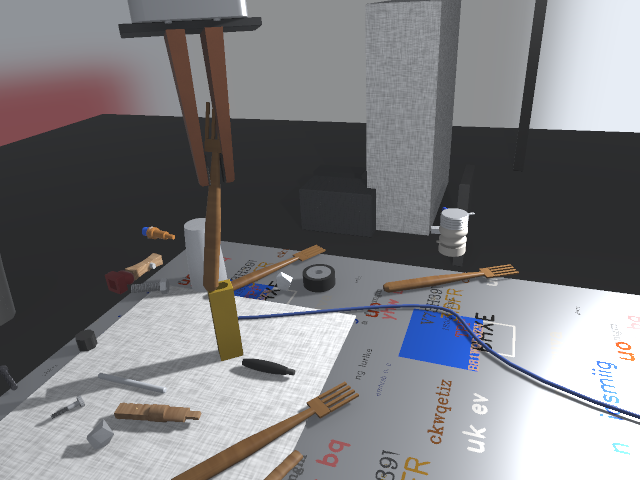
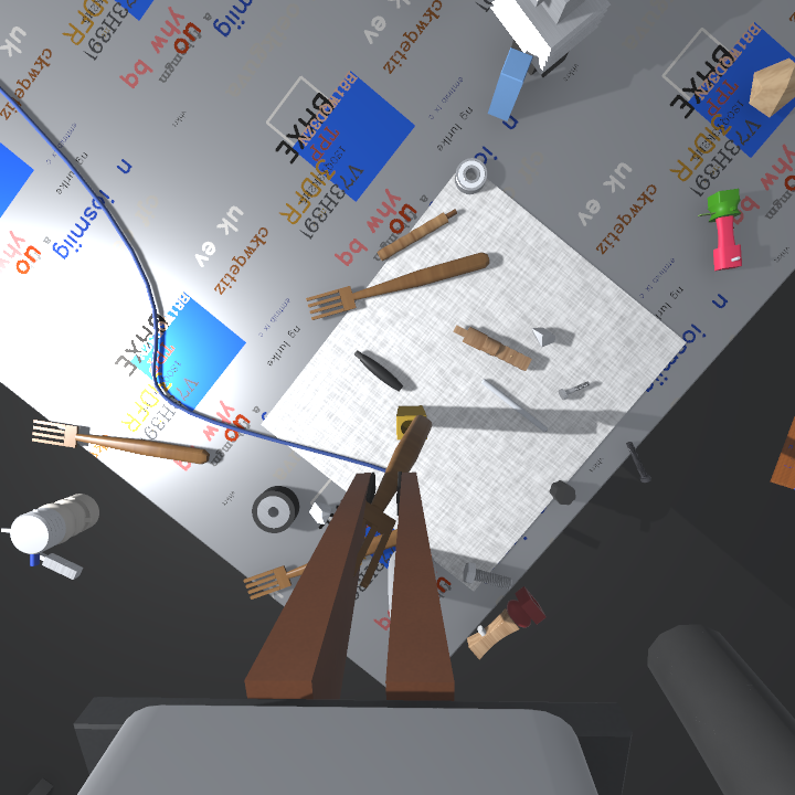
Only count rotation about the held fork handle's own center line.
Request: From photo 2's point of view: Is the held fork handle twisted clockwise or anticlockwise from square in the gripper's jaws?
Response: clockwise

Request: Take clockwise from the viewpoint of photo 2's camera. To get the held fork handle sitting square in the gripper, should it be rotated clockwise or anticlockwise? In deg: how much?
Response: 31° anticlockwise

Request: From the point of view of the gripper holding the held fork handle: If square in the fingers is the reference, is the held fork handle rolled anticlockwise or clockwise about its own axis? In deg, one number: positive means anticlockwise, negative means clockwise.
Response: -31

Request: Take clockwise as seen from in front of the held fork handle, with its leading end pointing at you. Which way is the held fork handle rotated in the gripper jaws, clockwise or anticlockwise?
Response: anticlockwise
